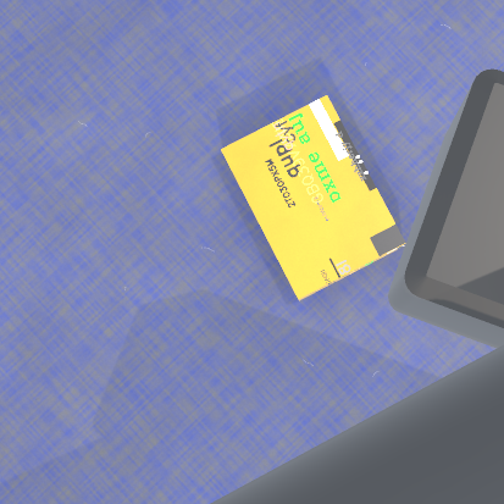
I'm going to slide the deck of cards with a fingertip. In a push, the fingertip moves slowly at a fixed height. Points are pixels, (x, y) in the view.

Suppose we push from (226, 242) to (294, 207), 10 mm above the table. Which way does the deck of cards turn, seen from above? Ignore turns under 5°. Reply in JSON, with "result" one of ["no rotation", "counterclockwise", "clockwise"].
{"result": "no rotation"}
